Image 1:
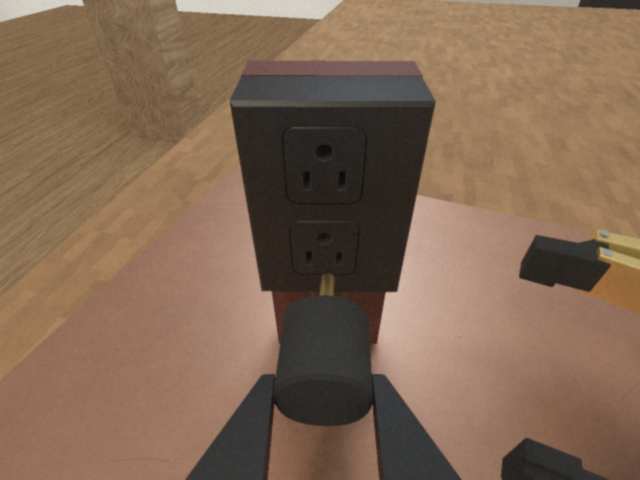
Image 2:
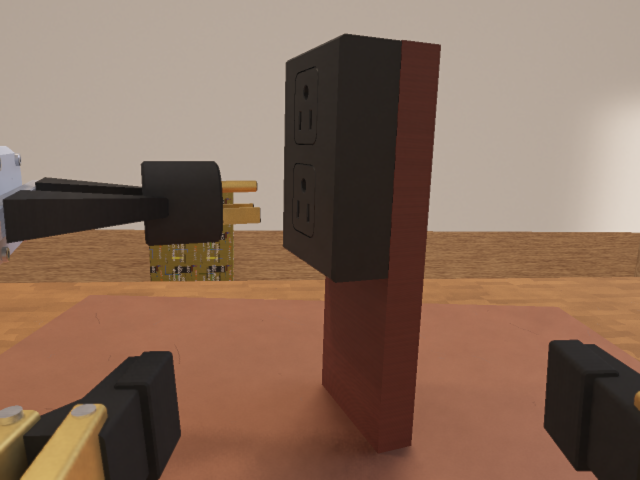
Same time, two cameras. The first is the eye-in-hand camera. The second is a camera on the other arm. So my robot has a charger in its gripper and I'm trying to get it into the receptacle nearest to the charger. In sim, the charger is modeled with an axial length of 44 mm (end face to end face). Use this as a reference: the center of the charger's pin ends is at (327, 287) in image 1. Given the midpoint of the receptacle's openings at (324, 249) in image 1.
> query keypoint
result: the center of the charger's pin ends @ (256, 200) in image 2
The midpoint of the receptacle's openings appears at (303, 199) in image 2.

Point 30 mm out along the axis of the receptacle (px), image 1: (323, 307)
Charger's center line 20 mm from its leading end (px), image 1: (325, 333)
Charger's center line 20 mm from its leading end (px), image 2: (207, 201)
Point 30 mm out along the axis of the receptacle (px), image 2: (233, 200)
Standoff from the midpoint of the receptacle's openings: 21 mm
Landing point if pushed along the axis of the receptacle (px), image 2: (304, 199)
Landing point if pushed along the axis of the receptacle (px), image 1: (327, 249)
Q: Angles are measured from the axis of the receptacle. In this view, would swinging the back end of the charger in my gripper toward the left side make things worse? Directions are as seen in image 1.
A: Yes
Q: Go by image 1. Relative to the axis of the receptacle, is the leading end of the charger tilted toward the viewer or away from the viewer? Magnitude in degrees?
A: 1 deg toward
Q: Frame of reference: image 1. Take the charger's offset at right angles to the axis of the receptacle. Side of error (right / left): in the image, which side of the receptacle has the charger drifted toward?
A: Right
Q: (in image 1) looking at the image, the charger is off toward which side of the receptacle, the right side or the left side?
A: the right side
